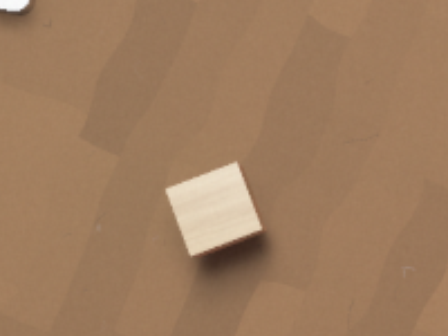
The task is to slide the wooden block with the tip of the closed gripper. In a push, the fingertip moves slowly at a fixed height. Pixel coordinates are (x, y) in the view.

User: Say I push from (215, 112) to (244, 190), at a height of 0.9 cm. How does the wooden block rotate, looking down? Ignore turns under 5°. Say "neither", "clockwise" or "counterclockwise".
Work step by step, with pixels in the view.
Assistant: In the view, it goes mostly down.
The center of mass is at (217, 210).
The push's line passes right of the center of mass.
Pushing down, right of the center of mass, turns it clockwise.
Answer: clockwise
